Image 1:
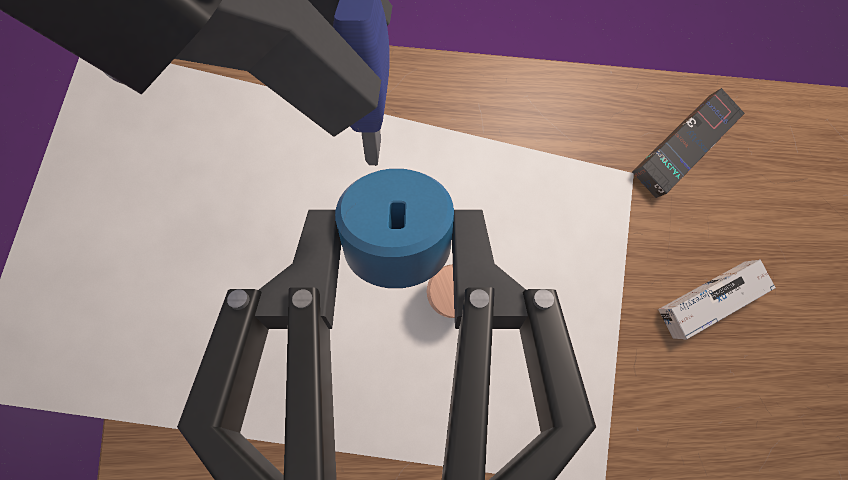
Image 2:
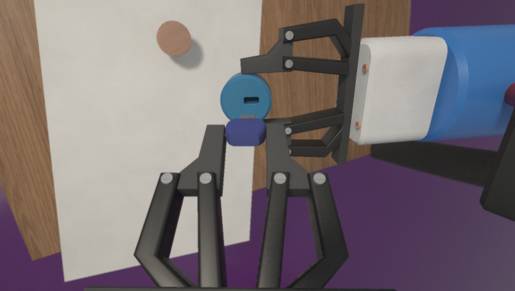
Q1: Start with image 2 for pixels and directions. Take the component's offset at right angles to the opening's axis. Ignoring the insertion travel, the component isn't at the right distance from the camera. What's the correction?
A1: Bring it closer to the camera.
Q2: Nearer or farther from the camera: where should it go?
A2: nearer
